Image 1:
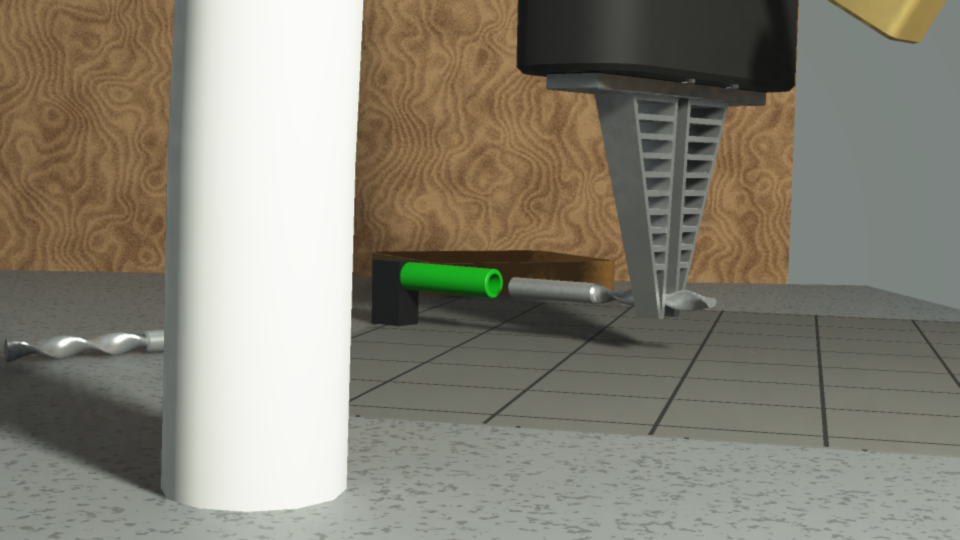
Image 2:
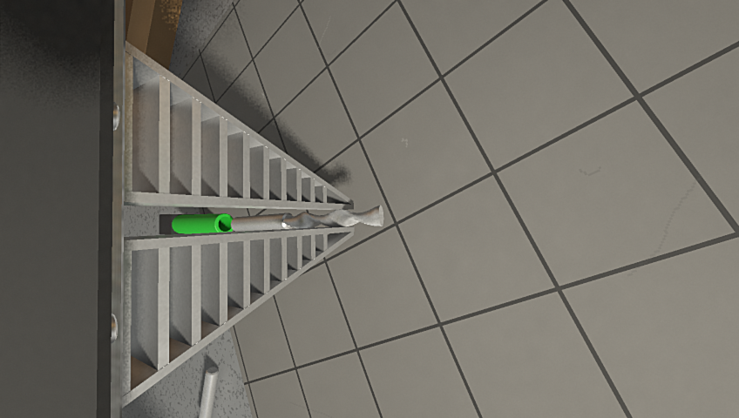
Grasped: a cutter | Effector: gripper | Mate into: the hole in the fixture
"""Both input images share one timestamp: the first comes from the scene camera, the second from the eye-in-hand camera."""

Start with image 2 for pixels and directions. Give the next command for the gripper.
Swing the cutter's rear end 2° down in the image, pivoting on its leading end. Shift the cutter 0.7 mm towards the camera. Then slide it straight in.
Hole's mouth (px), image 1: (494, 283)
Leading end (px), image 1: (512, 286)
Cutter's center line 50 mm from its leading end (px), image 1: (614, 295)
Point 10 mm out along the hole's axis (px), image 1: (513, 285)
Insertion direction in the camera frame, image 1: [-0.79, -0.07, 0.61]
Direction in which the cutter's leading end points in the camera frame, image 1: [-0.81, -0.06, 0.59]
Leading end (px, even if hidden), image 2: (236, 224)
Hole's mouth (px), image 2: (225, 224)
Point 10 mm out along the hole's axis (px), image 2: (236, 224)
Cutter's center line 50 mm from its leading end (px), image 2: (301, 220)
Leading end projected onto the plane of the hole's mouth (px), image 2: (226, 224)
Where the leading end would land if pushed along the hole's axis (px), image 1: (494, 285)
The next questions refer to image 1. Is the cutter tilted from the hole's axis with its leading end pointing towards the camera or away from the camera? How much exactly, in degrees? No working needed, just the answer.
Towards, 2°
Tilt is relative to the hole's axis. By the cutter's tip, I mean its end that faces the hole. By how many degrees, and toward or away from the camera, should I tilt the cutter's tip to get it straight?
2 degrees, away from the camera.
